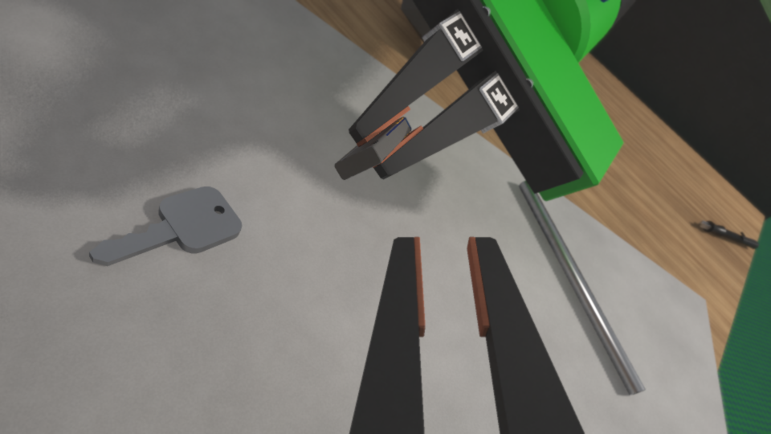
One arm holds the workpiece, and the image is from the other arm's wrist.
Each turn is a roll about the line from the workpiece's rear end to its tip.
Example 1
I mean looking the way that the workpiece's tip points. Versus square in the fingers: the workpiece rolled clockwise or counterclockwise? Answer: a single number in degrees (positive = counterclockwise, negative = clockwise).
+6.5
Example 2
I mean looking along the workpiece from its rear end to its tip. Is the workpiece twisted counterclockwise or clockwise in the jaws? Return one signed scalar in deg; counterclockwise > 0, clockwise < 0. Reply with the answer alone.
+6.5
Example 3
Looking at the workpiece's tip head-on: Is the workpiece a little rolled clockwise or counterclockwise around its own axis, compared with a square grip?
Clockwise
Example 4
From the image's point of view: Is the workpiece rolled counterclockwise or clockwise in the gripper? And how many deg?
6.5 degrees clockwise
